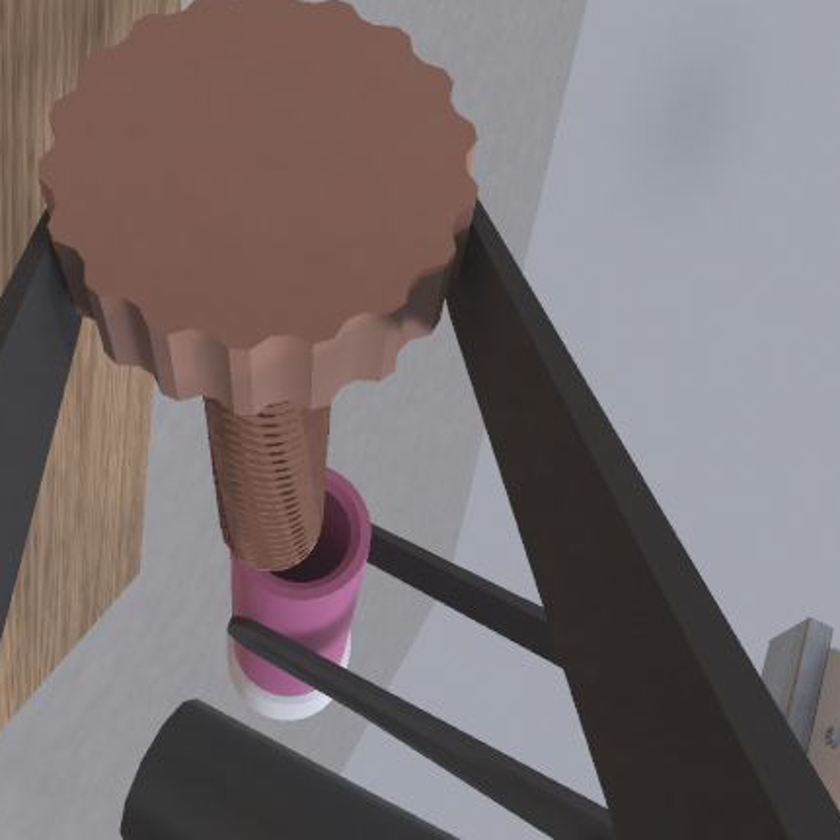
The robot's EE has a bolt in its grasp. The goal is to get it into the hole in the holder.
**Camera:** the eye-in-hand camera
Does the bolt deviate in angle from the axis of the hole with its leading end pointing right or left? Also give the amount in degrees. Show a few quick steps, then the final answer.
Leading end at (271, 522)
50 mm back along its center line: (268, 419)
If it were straight, that would be at (277, 408)
The difference has a component of 8.0 px left
At about 6.24 px/mm, that's 8.0 / 6.24 = 1.3 mm
Its back end leans asin(1.3 / 50) = 1° that way, so its leading end points right
Final answer: 1° right

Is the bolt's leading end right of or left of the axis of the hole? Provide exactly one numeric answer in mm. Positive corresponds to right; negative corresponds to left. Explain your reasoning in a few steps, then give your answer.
Leading end at (271, 522), hole at (300, 528)
Gap along the axis ≈ 12.3 mm
Pushed straight in, it lands at (270, 544)
Its miss has a component of 29.0 px left
Scale that way ≈ 4.93 px/mm
Offset = 29.0 / 4.93 = 5.9 mm
Final answer: -5.9

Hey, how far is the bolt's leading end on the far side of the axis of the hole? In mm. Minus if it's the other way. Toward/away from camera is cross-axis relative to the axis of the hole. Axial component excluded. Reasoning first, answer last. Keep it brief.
Leading end at (271, 522), hole at (300, 528)
Gap along the axis ≈ 12.3 mm
Pushed straight in, it lands at (270, 544)
Its miss has a component of 18.3 px towards the camera
Scale that way ≈ 4.84 px/mm
Offset = 18.3 / 4.84 = 3.8 mm
Final answer: -3.8

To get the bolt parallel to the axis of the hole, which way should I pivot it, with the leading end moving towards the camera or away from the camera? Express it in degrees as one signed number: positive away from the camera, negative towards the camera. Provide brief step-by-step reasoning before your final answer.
If it were straight, the bolt would be seen about 21° from end-on
It's seen about 18° from end-on
Its back end leans 21 - 18 = 3° towards the camera, so its leading end points away from the camera
Final answer: -3

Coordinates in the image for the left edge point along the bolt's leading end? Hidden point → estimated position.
(225, 518)

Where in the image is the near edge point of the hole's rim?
(297, 579)

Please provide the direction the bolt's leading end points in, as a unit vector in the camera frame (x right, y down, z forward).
[0.00, 0.57, 0.82]

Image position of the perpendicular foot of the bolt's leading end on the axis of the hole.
(302, 505)
